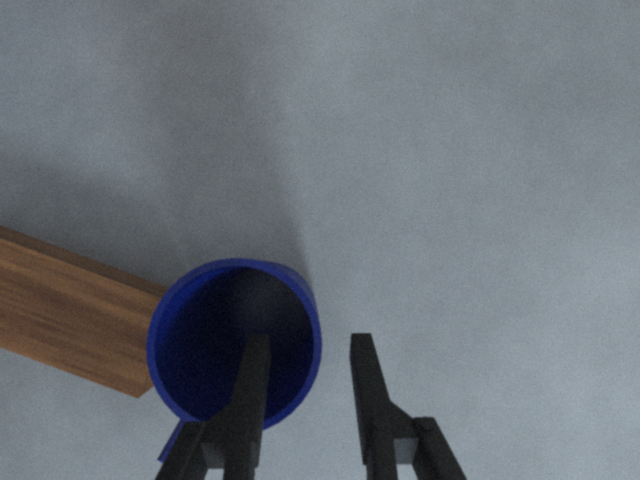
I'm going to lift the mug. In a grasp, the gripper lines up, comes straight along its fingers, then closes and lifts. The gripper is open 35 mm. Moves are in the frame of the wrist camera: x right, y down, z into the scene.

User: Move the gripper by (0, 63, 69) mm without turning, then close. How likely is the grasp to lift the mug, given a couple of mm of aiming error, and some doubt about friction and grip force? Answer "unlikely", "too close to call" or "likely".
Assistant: unlikely

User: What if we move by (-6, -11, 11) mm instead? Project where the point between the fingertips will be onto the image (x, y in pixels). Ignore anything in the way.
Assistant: (297, 315)
